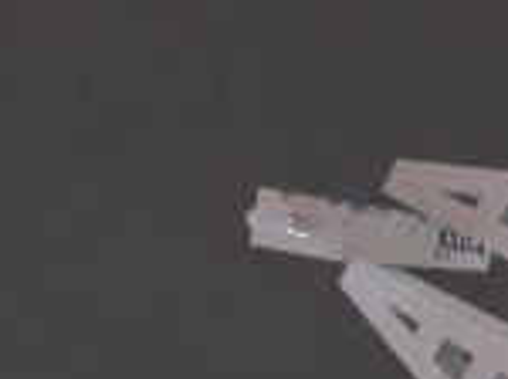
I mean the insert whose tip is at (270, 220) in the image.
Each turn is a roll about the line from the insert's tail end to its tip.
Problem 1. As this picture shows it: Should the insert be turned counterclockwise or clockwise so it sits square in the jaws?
clockwise
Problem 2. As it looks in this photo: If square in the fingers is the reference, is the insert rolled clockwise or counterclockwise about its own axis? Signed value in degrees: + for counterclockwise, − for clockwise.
16.4
